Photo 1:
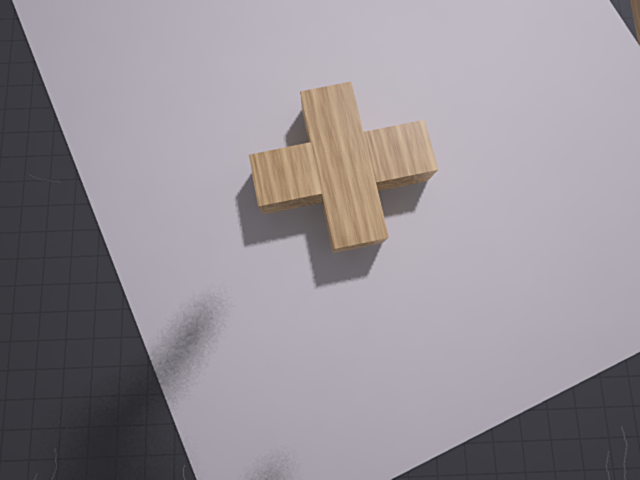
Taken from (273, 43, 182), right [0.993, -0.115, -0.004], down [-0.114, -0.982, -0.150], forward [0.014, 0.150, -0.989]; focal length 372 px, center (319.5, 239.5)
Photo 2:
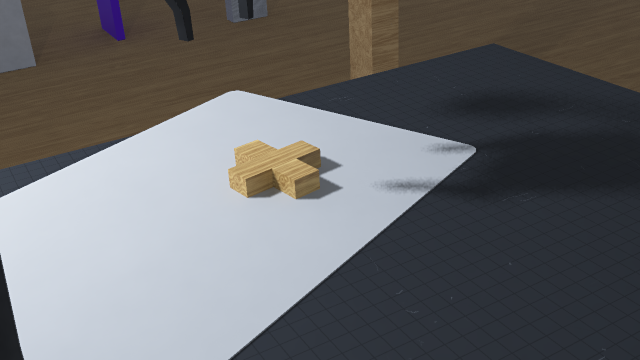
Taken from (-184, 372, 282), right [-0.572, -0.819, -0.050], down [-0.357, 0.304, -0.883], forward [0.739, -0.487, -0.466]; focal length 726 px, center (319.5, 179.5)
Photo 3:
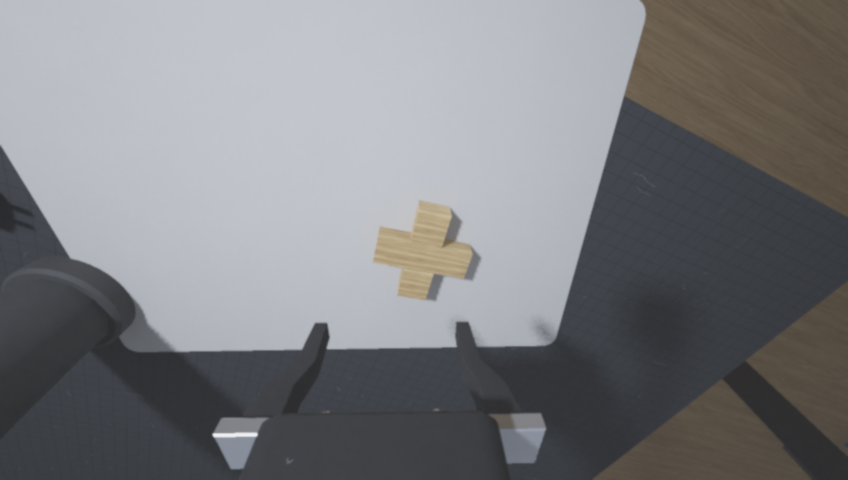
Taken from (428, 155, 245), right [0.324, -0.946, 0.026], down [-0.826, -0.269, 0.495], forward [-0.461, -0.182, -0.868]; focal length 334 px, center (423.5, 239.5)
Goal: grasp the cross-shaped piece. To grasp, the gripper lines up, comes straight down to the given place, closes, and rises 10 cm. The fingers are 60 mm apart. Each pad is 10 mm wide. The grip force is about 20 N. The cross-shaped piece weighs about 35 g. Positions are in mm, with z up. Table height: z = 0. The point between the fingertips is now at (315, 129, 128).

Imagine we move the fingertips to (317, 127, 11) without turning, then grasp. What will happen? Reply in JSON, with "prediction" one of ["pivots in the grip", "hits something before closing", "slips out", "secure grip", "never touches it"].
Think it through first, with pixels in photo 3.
Open fingertips: (364, 218) and (442, 219)
Their height above the table: 11 mm
Way in: a finger hits the cross-shaped piece at (443, 216).
Answer: {"prediction": "hits something before closing"}
